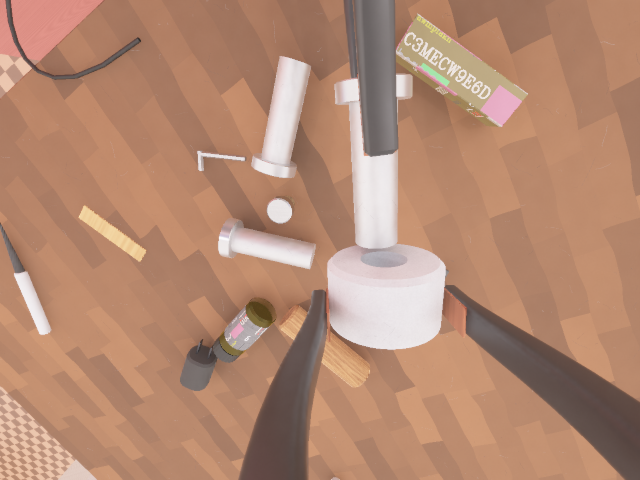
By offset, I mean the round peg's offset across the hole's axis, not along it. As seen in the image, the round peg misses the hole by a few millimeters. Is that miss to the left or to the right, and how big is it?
To the left, 4 mm

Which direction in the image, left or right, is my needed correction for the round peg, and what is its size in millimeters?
Right, 4 mm

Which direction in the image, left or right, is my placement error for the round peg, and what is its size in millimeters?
Left, 4 mm

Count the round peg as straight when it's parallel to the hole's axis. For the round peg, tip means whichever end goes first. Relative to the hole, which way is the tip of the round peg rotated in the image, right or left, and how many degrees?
Right, 2 degrees

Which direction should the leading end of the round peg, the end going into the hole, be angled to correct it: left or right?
left

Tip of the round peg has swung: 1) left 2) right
2

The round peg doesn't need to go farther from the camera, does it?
No, it doesn't.

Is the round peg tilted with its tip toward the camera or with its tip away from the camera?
It's tilted 4° with its tip away from the camera.

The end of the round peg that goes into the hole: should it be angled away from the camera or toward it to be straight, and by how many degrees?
Toward the camera, 4°
